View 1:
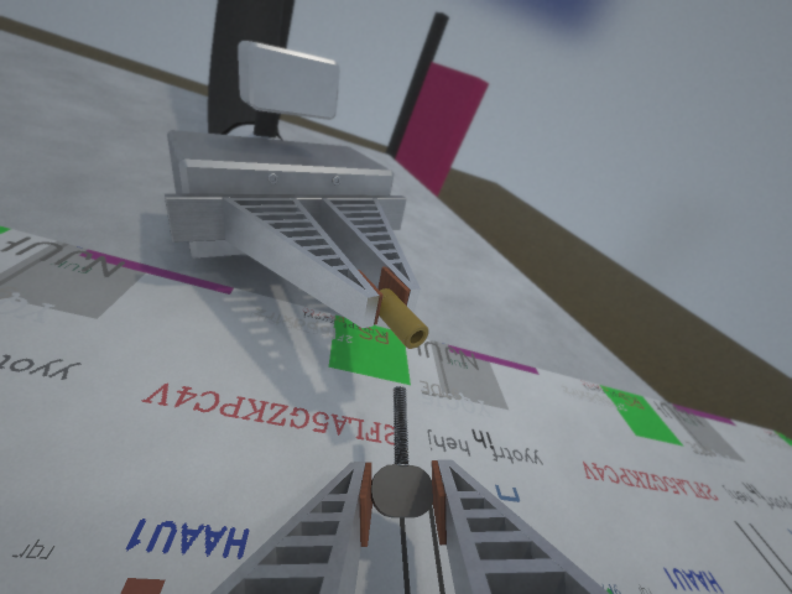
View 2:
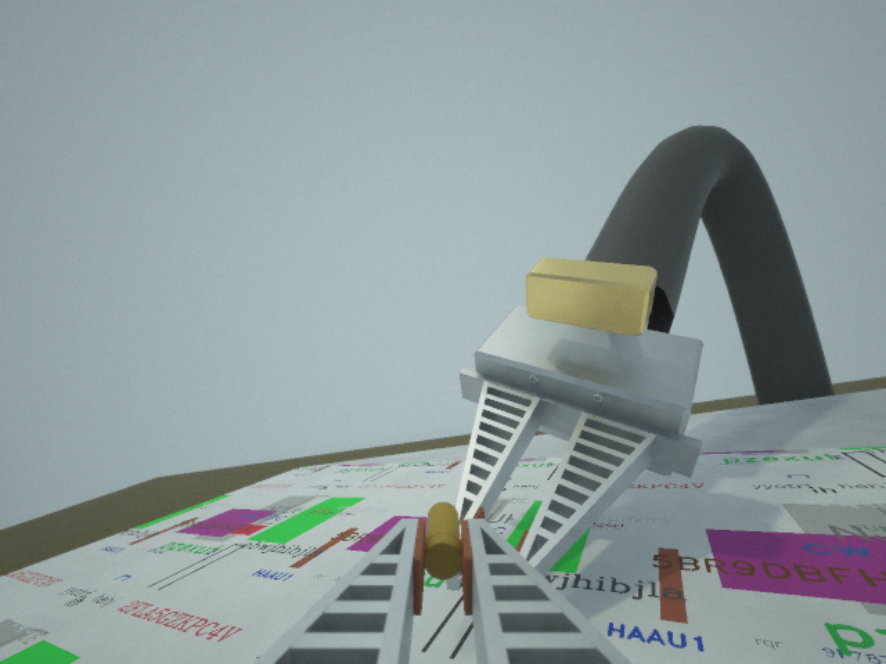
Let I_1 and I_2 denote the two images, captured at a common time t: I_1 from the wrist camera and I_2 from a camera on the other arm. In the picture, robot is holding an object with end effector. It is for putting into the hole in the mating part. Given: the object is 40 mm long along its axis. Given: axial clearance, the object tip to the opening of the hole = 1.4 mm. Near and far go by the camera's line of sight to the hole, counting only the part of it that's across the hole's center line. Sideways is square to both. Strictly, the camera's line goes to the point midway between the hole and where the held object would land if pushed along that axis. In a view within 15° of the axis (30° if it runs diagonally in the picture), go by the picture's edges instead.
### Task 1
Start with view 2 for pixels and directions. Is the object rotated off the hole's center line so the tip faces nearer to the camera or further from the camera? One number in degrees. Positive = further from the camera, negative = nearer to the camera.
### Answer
-20
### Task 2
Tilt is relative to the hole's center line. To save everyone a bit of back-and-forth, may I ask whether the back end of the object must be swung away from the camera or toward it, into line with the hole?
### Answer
Toward
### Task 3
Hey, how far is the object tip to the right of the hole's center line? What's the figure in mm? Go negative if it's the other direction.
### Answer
+2.5
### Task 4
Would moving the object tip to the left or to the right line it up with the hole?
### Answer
left
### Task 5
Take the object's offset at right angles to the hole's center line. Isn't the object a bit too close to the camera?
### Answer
No
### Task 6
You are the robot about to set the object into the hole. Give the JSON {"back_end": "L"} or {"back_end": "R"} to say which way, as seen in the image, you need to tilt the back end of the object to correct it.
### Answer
{"back_end": "L"}
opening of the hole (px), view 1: x=417, y=338
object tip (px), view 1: x=399, y=388
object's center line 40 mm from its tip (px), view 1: x=402, y=517
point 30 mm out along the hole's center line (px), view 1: x=477, y=403
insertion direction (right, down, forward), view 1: [-0.53, -0.54, 0.66]
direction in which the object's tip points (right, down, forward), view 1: [-0.02, -0.77, 0.64]
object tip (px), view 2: x=452, y=582
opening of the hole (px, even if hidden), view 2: x=442, y=516
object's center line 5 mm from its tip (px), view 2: x=458, y=578
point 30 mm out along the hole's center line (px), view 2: x=442, y=480
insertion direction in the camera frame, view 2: [0.00, 0.00, -1.00]
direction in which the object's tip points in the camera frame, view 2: [-0.45, -0.30, -0.84]
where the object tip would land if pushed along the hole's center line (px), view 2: x=452, y=585
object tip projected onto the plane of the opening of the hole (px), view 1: x=397, y=385
